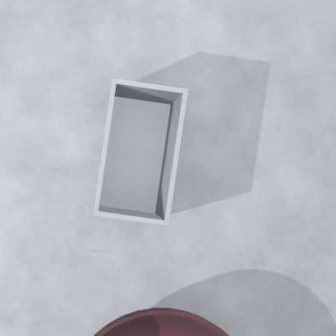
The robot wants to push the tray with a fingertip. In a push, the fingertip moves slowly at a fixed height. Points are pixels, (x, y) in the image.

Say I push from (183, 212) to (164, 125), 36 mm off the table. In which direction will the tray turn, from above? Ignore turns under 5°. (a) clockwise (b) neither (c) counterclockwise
c
